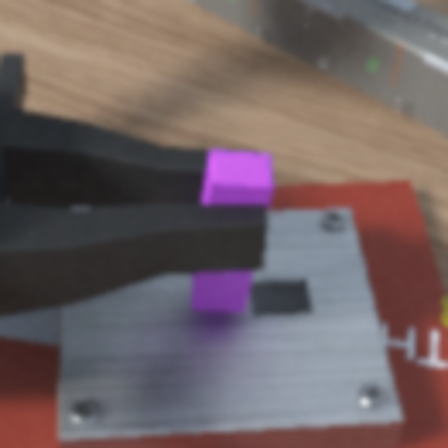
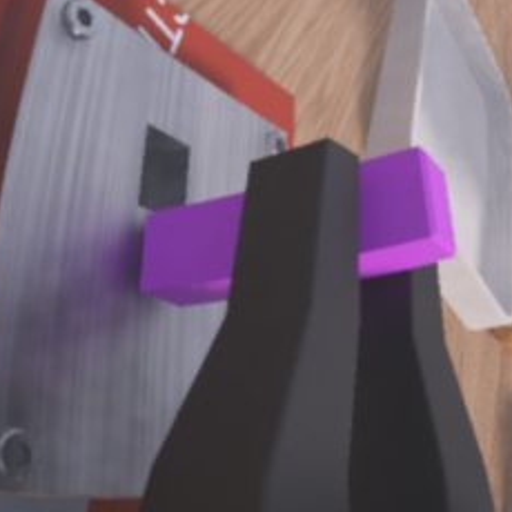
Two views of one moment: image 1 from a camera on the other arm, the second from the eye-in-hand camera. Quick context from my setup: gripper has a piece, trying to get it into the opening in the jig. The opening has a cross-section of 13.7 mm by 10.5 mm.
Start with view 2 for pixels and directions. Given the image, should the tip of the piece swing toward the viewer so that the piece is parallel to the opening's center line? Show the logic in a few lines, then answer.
Tip at (159, 261)
30 mm back along its center line: (346, 225)
If it were straight, that would be at (339, 236)
The difference has a component of 10.1 px away from the viewer
At about 3.77 px/mm, that's 10.1 / 3.77 = 2.7 mm
Its rear end leans asin(2.7 / 30) = 5° that way, so its tip points toward the viewer
Final answer: No
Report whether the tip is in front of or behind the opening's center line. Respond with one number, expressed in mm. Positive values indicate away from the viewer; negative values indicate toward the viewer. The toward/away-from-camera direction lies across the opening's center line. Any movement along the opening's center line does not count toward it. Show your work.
View 2: tip at (159, 261), opening at (165, 174)
View 1: tip at (217, 296), opening at (280, 297)
Let g be the gap along the axis, d the offset away from view 2's camera, and s the offset downward in view 2
s ≈ 13.0 mm
In view 2 it looks -4.0 mm out along the axis: 0.75 g + 0.66 d - 0.05 s = -4.0
In view 1 it looks -1.6 mm out along the axis: 0.65 g - 0.62 d - 0.44 s = -1.6
Solving: g = 0.7 mm, d = -5.9 mm
Final answer: -5.9
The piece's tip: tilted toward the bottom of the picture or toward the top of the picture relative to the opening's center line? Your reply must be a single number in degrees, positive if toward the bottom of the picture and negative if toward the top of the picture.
2
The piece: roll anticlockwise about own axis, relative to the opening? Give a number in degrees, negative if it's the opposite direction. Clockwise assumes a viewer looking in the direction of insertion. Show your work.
Across its tip, its midline runs from (157, 295) to (162, 228)
Matched to the opening, that would run from (159, 296) to (160, 227)
So it's rolled about 4° clockwise
Final answer: -4
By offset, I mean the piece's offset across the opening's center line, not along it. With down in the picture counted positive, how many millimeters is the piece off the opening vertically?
13.0 mm
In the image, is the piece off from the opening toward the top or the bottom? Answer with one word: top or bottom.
bottom
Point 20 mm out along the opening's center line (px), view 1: (287, 236)
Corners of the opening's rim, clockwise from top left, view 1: (247, 281), (306, 278), (313, 314), (252, 316)
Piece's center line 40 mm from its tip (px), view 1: (240, 176)
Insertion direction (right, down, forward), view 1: [-0.03, 0.68, 0.73]
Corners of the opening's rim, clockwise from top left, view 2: (147, 122), (190, 146), (184, 225), (137, 205)
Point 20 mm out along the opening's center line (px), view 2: (271, 150)
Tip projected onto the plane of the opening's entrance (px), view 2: (155, 261)
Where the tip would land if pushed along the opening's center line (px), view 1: (216, 298)
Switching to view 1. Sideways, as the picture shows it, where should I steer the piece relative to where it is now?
Further right
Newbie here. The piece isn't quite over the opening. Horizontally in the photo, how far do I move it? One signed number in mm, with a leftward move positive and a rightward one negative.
-14.1 mm
